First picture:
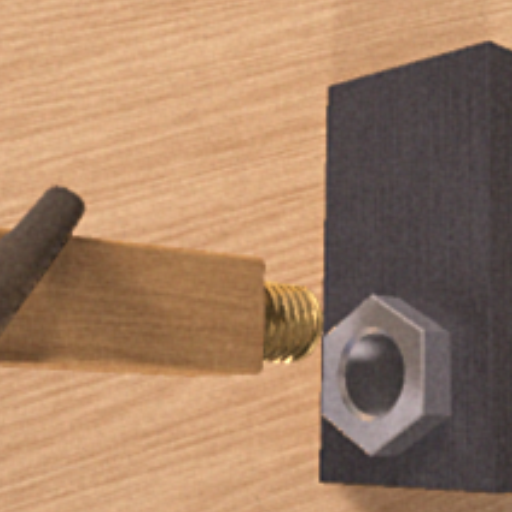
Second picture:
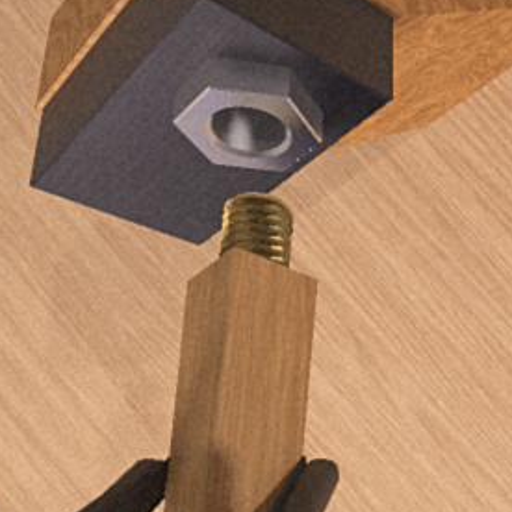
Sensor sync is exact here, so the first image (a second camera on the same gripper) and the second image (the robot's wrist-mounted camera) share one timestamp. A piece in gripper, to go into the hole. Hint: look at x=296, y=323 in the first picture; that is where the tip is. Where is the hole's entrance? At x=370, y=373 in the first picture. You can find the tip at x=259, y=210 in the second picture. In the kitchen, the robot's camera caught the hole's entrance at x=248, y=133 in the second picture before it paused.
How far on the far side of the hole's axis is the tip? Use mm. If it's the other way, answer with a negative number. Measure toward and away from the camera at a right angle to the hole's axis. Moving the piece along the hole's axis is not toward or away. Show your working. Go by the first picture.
The first picture: tip at x=296, y=323, hole at x=370, y=373
The second picture: tip at x=259, y=210, hole at x=248, y=133
Let g be the gap along the axis, d the offset away from the first picture's camera, and s the offset downward in the first picture
s ≈ -8.8 mm
In the first picture it looks 15.4 mm out along the axis: 0.69 g + 0.73 d + 0.02 s = 15.4
In the second picture it looks 3.7 mm across the axis (right is positive): 0.83 d + 0.56 s = 3.7
Solving: g = 11.6 mm, d = 10.4 mm
Answer: +10.4

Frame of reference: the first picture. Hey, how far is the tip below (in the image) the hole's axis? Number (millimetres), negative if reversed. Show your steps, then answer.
Tip at x=296, y=323, hole at x=370, y=373
Gap along the axis ≈ 11.9 mm
Pushed straight in, it lands at x=338, y=328
Its miss has a component of 43.0 px up in the image
Scale that way ≈ 4.91 px/mm
Offset = 43.0 / 4.91 = 8.8 mm
Answer: -8.8

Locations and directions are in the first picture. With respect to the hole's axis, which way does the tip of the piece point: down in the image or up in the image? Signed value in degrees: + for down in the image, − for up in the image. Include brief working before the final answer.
Tip at x=296, y=323
50 mm back along its center line: x=87, y=306
If it were straight, that would be at x=81, y=301
The difference has a component of 4.3 px down in the image
At about 5.95 px/mm, that's 4.3 / 5.95 = 0.7 mm
Its rear end leans asin(0.7 / 50) = 1° that way, so its tip points up in the image
Answer: -1

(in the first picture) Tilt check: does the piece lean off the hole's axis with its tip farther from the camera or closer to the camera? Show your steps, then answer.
If it were straight, the piece would be seen about 47° from end-on
It's seen about 45° from end-on
Its rear end leans 47 - 45 = 2° closer to the camera, so its tip points farther from the camera
Answer: farther
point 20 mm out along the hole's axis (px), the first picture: x=297, y=369
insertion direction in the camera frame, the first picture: [0.69, 0.17, 0.71]
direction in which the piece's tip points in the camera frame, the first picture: [0.65, 0.16, 0.74]
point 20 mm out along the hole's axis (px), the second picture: x=243, y=209
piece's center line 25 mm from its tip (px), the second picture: x=250, y=303
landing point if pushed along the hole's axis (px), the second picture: x=262, y=168
